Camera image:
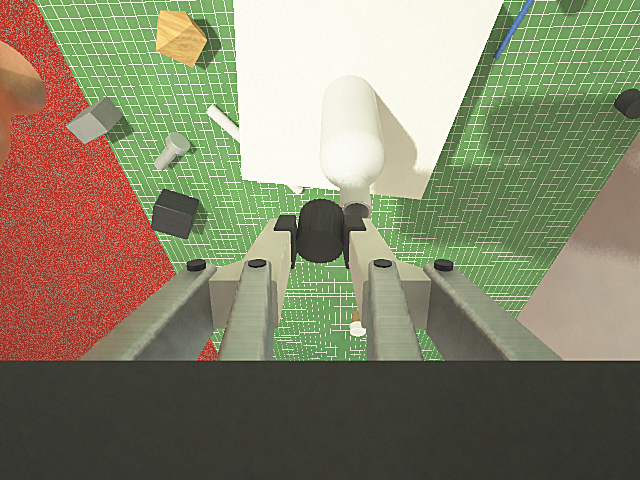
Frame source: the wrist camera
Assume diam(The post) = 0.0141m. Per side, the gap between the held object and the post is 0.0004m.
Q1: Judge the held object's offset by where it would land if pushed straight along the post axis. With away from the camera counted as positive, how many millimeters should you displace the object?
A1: 6.2 mm
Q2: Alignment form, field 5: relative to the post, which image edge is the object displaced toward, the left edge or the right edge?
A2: Left edge
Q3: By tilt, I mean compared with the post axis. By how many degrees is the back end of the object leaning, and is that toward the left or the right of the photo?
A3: 2°, toward the left.
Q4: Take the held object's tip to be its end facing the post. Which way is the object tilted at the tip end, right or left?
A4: Right
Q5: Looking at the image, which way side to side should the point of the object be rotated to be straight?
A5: Left
